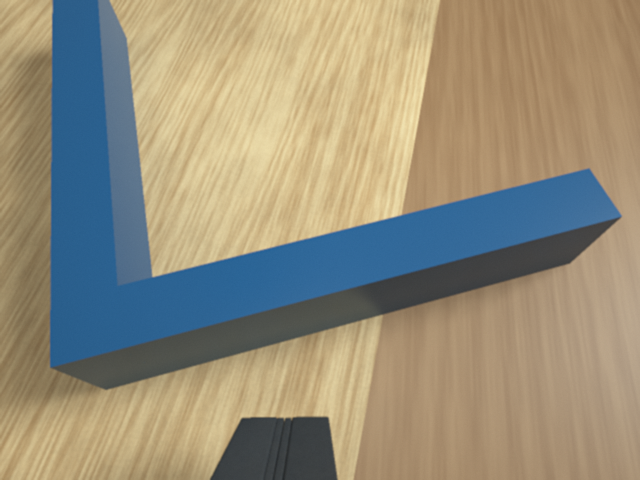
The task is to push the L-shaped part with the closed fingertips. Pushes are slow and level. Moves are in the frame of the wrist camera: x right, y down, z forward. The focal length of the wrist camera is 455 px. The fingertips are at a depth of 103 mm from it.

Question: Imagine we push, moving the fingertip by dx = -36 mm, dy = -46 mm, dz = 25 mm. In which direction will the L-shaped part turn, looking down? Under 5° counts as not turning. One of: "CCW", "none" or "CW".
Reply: CW

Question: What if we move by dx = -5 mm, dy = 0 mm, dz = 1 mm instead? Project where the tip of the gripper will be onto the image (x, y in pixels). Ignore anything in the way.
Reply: [265, 453]
